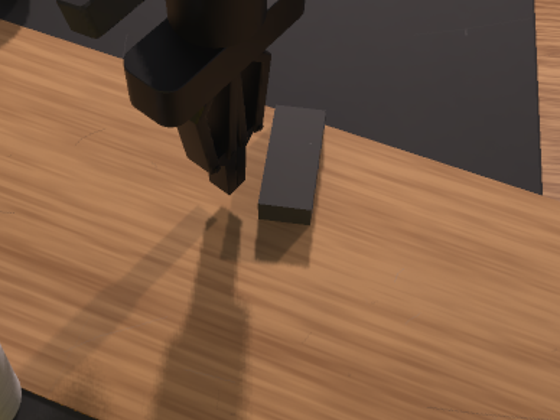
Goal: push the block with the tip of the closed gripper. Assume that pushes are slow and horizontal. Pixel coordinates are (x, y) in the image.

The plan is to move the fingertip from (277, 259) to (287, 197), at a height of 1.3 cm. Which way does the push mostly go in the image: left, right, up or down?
up

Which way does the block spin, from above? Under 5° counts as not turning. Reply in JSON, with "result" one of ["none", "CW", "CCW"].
{"result": "none"}
